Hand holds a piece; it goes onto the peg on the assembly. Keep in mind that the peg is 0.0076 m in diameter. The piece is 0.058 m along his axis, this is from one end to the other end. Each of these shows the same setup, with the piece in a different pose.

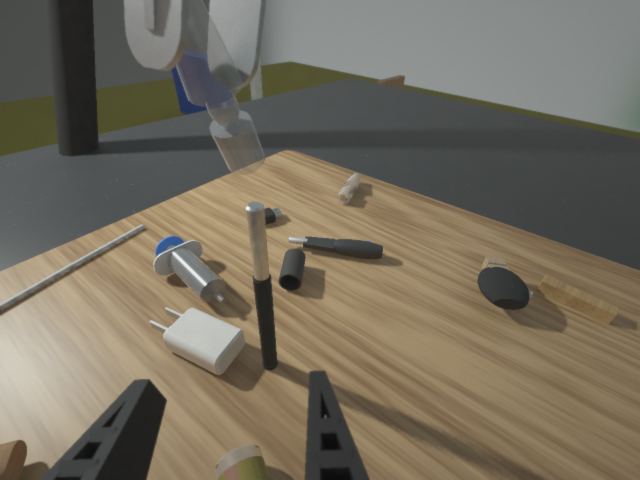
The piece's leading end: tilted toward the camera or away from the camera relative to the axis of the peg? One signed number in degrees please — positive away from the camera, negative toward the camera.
17
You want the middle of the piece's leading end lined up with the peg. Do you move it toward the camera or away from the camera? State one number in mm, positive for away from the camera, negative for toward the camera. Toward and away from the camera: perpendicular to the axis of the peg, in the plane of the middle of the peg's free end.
1
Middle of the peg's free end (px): (254, 205)
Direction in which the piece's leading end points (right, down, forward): [0.13, 0.54, 0.83]

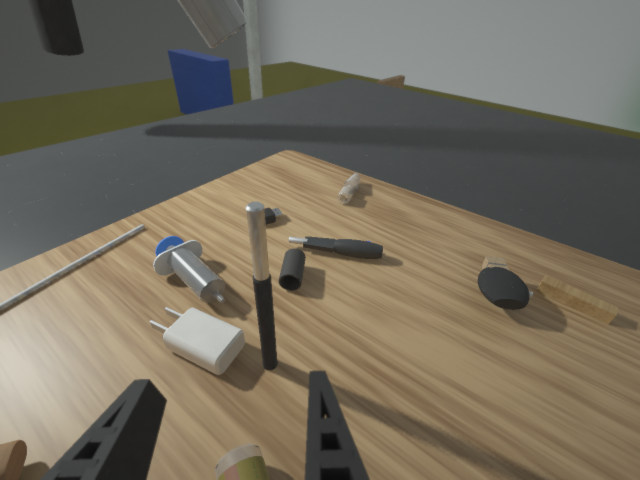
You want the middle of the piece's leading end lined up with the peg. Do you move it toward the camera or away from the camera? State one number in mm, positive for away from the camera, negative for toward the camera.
-3
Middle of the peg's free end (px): (254, 205)
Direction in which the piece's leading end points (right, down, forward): [0.47, 0.64, 0.61]

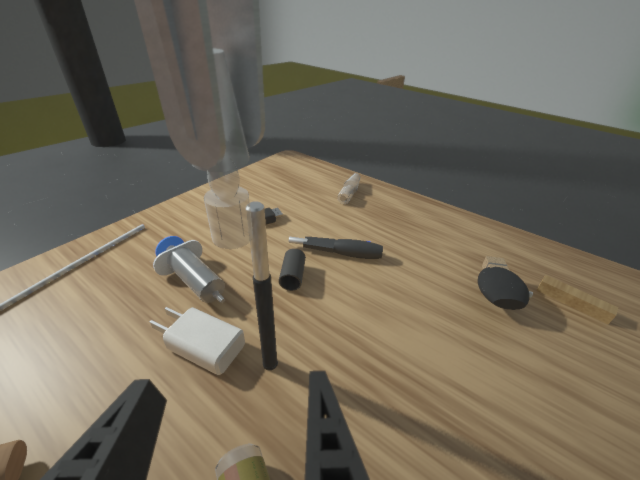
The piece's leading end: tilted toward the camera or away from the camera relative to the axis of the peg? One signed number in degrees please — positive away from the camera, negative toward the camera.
0
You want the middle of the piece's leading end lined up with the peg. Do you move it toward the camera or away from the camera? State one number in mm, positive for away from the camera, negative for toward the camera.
21
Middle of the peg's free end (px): (254, 205)
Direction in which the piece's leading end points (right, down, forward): [-0.04, 0.79, 0.61]

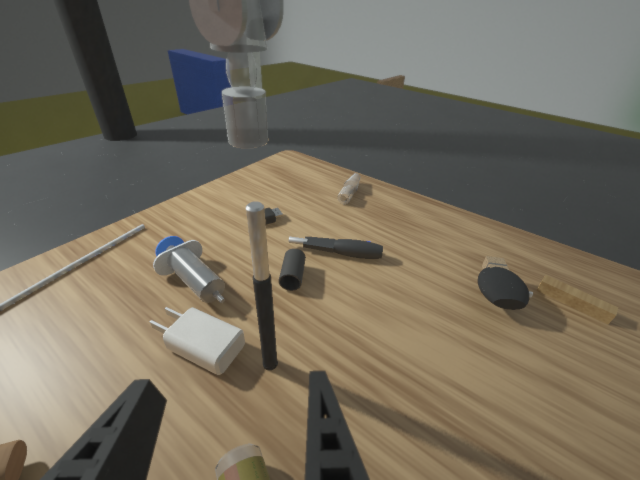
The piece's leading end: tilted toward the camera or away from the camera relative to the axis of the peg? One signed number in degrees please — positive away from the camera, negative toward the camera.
0
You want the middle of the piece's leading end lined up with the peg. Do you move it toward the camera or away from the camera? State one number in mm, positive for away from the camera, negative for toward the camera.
0
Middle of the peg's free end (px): (254, 205)
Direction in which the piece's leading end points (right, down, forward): [-0.04, 0.79, 0.61]

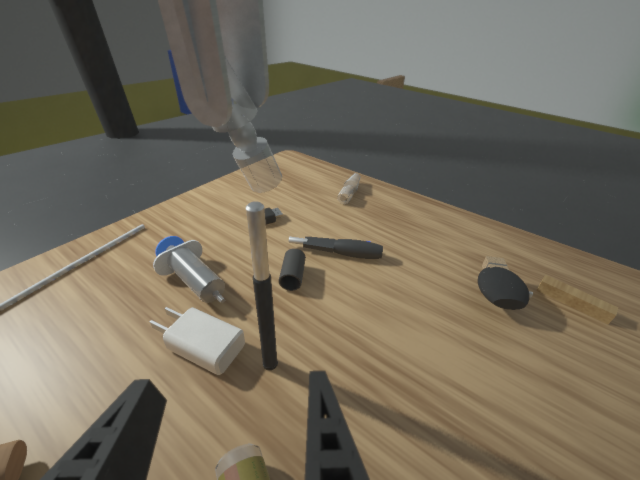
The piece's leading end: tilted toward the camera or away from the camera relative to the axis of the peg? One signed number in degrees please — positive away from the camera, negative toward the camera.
8
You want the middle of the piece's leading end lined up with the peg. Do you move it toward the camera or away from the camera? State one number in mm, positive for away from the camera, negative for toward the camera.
-7
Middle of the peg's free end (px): (254, 205)
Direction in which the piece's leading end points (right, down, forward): [0.26, 0.64, 0.72]

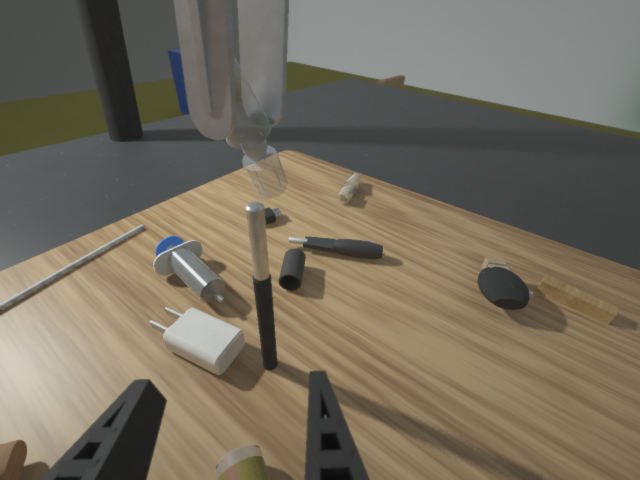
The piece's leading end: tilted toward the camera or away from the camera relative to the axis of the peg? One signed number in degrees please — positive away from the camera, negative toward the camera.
18
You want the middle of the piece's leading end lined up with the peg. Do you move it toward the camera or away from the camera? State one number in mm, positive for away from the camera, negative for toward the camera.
-10
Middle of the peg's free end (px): (254, 205)
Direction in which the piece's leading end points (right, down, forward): [0.17, 0.52, 0.84]
